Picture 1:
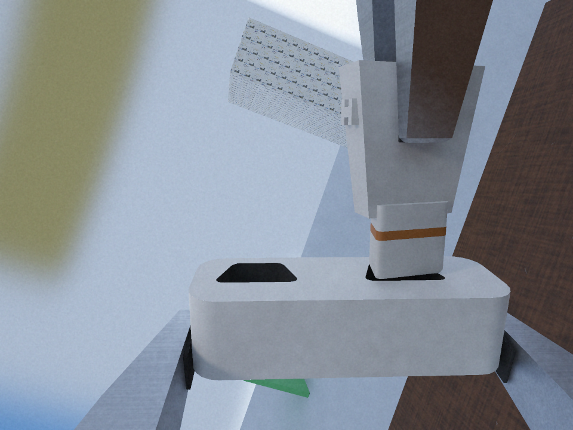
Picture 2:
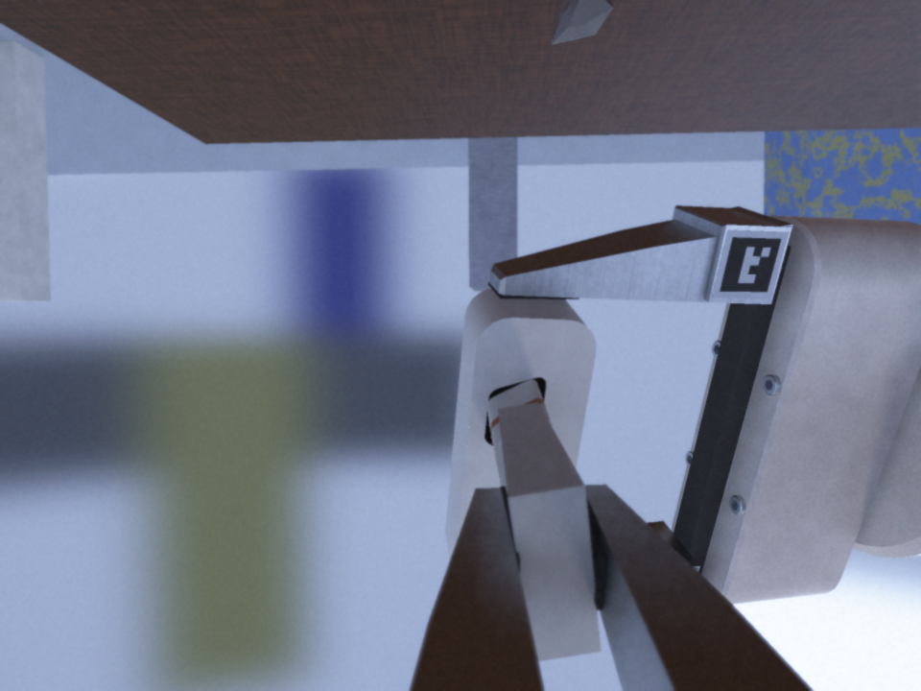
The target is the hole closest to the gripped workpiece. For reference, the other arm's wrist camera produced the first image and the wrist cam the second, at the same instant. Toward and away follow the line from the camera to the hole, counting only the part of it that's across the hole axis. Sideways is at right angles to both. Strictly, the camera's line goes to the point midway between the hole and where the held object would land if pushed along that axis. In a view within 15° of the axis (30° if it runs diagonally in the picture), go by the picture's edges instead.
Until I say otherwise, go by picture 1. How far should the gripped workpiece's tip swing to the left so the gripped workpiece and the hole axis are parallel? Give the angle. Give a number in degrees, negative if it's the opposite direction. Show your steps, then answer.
Tip at (399, 268)
20 mm back along its center line: (404, 187)
If it were straight, that would be at (406, 188)
The difference has a component of 1.9 px to the left
At about 4.45 px/mm, that's 1.9 / 4.45 = 0.4 mm
Its tail end leans asin(0.4 / 20) = 1° that way, so its tip points to the right
Answer: +1
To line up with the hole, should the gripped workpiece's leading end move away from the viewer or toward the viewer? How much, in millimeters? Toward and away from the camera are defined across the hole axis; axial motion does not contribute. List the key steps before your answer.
Picture 1: tip at (399, 268), hole at (399, 270)
Picture 2: tip at (515, 419), hole at (514, 417)
Let g be the gap along the axis, d the offset away from picture 1's camera, and s the offset to the right in picture 1
s ≈ -0.1 mm
In picture 1 it looks 0.4 mm out along the axis: 0.93 g + 0.38 d = 0.4
In picture 2 it looks 0.4 mm out along the axis: 0.51 g - 0.59 d - 0.62 s = 0.4
Solving: g = 0.5 mm, d = -0.1 mm
Answer: 0.1 mm away
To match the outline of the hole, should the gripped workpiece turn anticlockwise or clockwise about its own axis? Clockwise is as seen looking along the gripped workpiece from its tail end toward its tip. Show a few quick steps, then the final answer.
Across its tip, its midline runs from (368, 272) to (429, 265)
Matched to the hole, that would run from (365, 269) to (433, 268)
So it's rolled about 14° anticlockwise
Answer: clockwise
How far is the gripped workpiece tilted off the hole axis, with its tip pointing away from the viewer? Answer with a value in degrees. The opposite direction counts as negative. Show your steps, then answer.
If it were straight, the gripped workpiece would be seen about 68° from end-on
It's seen about 71° from end-on
Its tail end leans 71 - 68 = 3° away from the viewer, so its tip points toward the viewer
Answer: -3
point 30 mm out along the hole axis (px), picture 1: (410, 147)
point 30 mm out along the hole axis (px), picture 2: (547, 504)
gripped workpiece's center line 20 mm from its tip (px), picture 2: (529, 473)
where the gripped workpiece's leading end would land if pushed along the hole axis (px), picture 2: (514, 418)
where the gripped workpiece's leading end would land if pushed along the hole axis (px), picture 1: (399, 270)
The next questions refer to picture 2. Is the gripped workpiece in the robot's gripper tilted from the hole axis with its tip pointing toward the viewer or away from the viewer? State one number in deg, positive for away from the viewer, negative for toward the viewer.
+1
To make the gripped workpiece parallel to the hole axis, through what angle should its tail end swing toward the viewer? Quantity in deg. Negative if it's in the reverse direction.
-1
